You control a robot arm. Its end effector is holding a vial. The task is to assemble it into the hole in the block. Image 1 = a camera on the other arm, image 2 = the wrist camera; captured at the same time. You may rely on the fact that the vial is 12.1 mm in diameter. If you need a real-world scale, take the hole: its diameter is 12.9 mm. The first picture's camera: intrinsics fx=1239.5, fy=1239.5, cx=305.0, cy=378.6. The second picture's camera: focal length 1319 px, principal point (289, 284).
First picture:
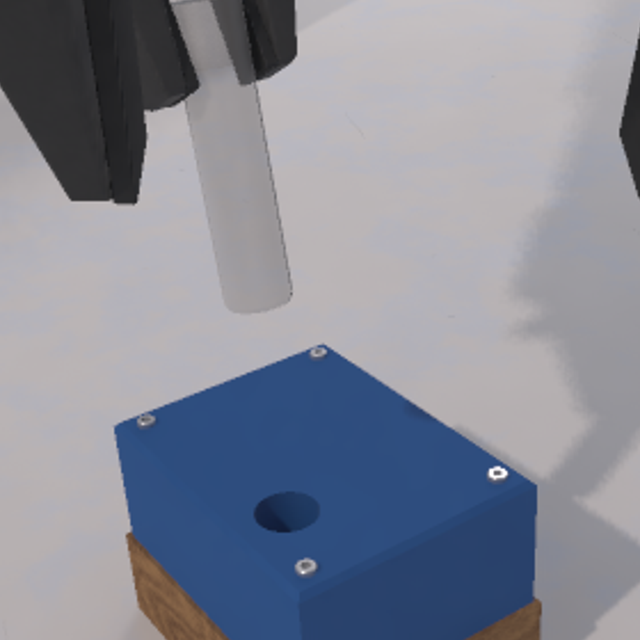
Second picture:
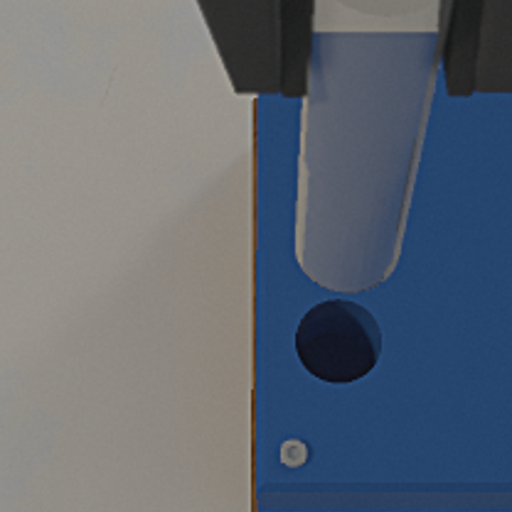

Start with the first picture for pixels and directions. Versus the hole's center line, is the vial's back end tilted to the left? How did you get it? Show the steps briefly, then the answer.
Leading end at (259, 303)
30 mm back along its center line: (227, 131)
If it were straight, that would be at (243, 137)
The difference has a component of 15.5 px to the left
At about 6.13 px/mm, that's 15.5 / 6.13 = 2.5 mm
Its back end leans asin(2.5 / 30) = 5° that way, so its leading end points to the right
So: yes
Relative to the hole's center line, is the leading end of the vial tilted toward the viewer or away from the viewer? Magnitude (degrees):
toward, 10 degrees
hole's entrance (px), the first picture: (287, 511)
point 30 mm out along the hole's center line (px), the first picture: (274, 378)
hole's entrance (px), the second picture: (338, 341)
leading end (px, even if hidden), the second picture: (347, 249)
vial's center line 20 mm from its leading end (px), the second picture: (358, 159)
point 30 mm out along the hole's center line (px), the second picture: (349, 289)
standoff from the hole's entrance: 45.3 mm
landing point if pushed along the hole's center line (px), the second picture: (330, 336)
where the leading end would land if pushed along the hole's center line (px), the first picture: (280, 512)
